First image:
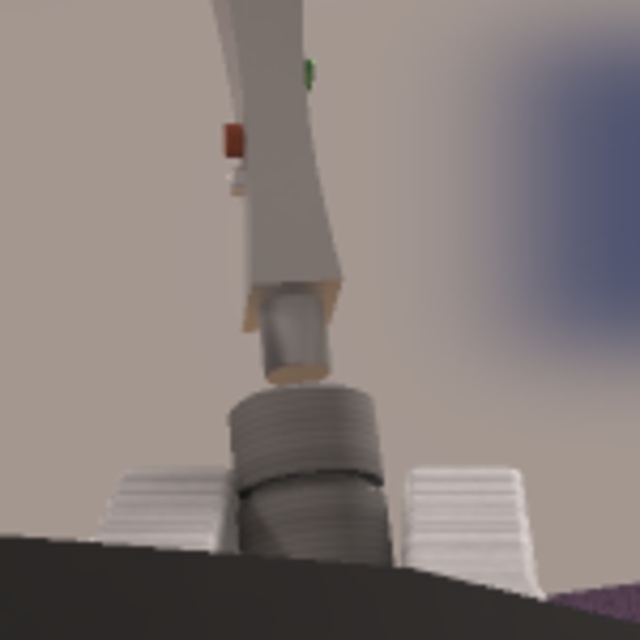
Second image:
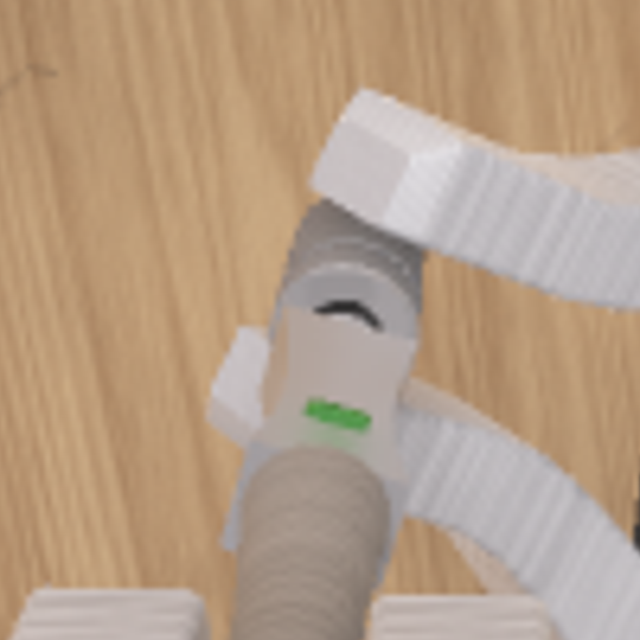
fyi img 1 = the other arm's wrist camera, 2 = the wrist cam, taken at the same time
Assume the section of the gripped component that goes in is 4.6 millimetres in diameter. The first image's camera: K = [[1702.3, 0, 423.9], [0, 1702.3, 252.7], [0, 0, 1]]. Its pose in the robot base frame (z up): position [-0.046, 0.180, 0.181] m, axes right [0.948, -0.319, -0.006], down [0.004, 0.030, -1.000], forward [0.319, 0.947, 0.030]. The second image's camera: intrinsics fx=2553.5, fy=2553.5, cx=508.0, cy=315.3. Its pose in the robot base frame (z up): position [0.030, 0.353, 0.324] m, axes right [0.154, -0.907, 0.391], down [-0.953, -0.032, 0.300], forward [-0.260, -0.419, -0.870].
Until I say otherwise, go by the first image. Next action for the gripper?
It's lined up and straight, so push it straight in.
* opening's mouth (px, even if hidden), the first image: [301, 405]
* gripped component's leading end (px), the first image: [298, 375]
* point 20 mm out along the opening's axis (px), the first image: [273, 141]
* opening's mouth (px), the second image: [343, 338]
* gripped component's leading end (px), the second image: [342, 346]
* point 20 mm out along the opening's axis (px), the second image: [328, 432]
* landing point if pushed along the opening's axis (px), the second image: [343, 337]
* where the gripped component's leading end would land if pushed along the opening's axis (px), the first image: [301, 405]
